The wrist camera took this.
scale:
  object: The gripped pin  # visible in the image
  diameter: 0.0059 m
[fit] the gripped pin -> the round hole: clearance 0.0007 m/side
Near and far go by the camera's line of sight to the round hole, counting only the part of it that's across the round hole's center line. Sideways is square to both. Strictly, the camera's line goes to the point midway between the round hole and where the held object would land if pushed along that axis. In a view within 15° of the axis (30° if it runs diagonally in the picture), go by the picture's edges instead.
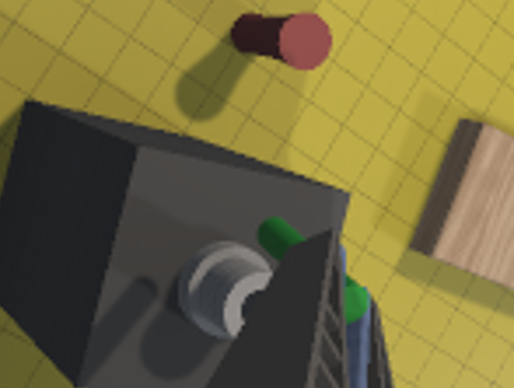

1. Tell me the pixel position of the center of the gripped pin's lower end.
(272, 233)
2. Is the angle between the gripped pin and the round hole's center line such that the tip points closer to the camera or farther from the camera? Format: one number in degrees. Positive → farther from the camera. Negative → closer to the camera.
1
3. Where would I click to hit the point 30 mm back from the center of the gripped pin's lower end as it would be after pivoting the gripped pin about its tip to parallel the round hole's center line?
(352, 271)
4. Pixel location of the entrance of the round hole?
(259, 309)
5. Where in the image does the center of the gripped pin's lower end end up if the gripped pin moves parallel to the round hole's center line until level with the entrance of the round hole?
(252, 223)
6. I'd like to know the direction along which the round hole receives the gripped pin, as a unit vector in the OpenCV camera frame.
[-0.50, -0.11, 0.86]
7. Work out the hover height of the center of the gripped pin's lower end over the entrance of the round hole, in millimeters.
9 mm
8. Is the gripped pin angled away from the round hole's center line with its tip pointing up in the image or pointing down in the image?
Up
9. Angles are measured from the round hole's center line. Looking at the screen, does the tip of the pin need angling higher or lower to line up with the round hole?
Lower
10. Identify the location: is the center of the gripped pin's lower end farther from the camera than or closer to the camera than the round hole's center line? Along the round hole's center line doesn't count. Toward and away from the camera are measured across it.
Closer
